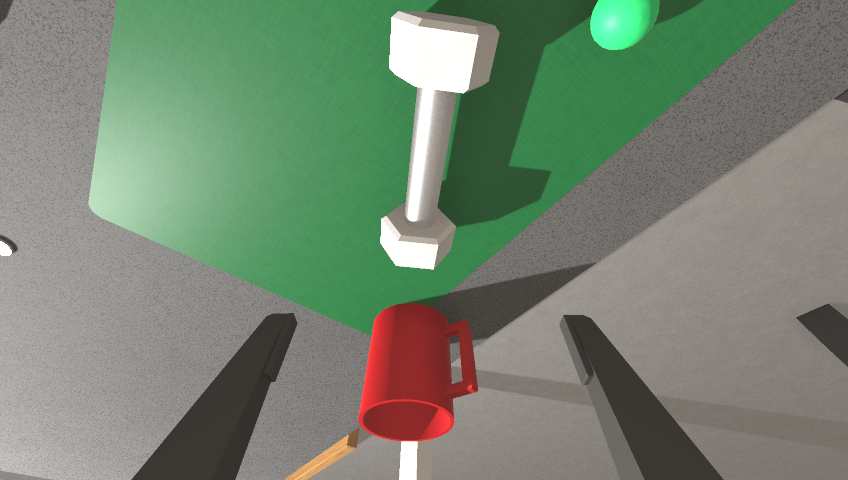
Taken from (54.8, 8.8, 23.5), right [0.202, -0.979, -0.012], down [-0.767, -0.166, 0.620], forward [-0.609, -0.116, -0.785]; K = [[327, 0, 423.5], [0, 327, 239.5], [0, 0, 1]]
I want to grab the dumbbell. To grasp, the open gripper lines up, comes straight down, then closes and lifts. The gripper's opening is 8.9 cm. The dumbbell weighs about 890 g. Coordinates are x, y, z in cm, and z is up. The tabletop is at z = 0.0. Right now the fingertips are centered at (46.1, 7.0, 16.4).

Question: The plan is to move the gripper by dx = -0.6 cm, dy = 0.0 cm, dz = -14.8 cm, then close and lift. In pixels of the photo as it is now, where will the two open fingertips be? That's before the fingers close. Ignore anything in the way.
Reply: (363, 153) and (490, 153)

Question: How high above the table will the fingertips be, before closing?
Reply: 1.7 cm

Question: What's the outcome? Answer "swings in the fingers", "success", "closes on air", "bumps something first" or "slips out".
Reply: success
